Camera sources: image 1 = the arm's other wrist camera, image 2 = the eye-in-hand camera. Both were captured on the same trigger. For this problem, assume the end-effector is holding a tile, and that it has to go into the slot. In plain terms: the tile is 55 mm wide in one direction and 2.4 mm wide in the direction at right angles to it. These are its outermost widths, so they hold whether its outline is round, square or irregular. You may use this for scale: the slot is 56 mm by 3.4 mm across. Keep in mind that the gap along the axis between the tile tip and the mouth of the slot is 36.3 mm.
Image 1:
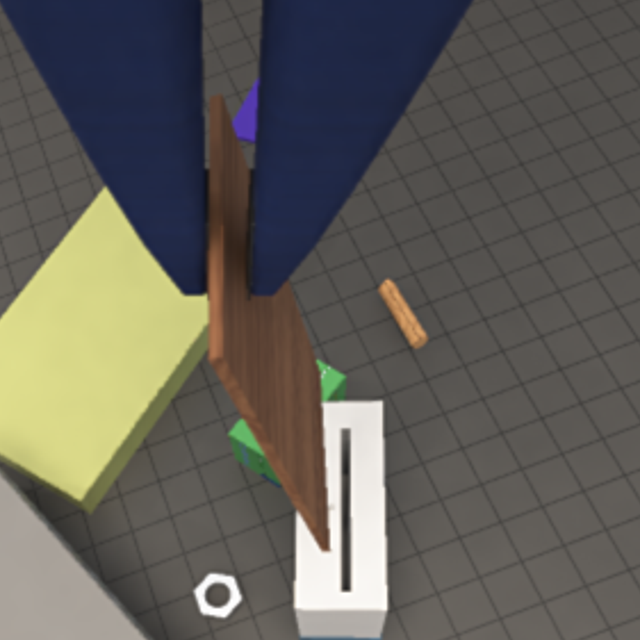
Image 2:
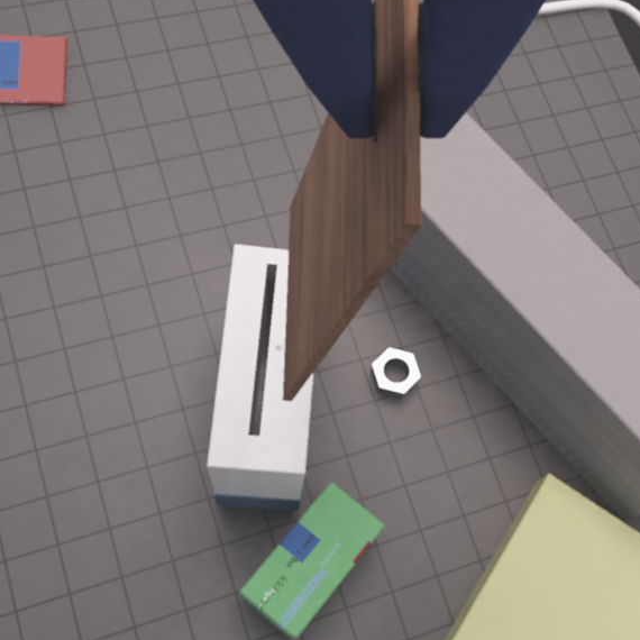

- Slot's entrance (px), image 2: (263, 346)
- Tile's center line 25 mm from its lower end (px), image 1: (303, 416)
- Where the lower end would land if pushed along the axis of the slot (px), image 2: (287, 349)
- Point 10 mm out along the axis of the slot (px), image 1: (346, 495)
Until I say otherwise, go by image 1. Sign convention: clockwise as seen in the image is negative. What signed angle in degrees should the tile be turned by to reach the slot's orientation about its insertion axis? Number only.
-3
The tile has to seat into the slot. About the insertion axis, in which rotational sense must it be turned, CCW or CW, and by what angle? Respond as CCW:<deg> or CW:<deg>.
CW:3
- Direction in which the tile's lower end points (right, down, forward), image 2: [-0.31, 0.29, 0.90]
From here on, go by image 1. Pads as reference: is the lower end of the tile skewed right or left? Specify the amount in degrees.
18° right
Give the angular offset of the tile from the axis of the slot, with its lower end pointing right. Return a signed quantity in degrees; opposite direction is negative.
10
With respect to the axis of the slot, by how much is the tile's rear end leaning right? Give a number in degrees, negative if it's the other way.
-10
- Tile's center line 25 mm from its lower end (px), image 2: (311, 260)
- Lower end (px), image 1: (321, 458)
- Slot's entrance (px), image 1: (345, 507)
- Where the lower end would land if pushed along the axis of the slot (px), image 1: (323, 506)
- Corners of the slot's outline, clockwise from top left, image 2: (266, 263), (277, 264), (259, 436), (248, 435)
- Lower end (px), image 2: (290, 300)
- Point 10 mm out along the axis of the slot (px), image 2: (263, 334)
